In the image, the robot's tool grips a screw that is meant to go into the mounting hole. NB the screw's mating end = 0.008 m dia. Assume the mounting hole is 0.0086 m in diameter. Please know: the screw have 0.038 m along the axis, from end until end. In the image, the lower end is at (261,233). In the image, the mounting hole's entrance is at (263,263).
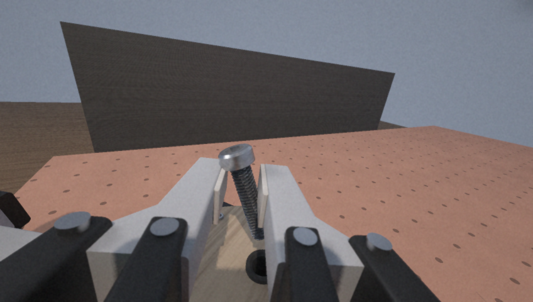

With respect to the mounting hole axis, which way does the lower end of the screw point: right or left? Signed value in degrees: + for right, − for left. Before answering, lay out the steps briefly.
Lower end at (261,233)
30 mm back along its center line: (240,169)
If it were straight, that would be at (268,169)
The difference has a component of 27.4 px left
At about 2.76 px/mm, that's 27.4 / 2.76 = 9.9 mm
Its top leans asin(9.9 / 30) = 19° that way, so its lower end points right
So: 19
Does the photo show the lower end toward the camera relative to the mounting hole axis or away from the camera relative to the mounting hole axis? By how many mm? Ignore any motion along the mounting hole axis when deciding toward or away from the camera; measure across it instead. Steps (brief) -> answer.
Lower end at (261,233), mounting hole at (263,263)
Gap along the axis ≈ 6.0 mm
Pushed straight in, it lands at (259,244)
Its miss has a component of 19.0 px away from the camera
Scale that way ≈ 2.1 px/mm
Offset = 19.0 / 2.1 = 9.0 mm
So: away, 9.0 mm
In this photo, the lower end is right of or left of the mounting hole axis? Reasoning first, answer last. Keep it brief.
Lower end at (261,233), mounting hole at (263,263)
Gap along the axis ≈ 6.0 mm
Pushed straight in, it lands at (259,244)
Its miss has a component of 5.5 px left
Scale that way ≈ 2.46 px/mm
Offset = 5.5 / 2.46 = 2.2 mm
So: left
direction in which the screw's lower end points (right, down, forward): [0.24, 0.91, 0.33]
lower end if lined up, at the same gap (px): (264,252)
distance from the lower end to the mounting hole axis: 9.3 mm
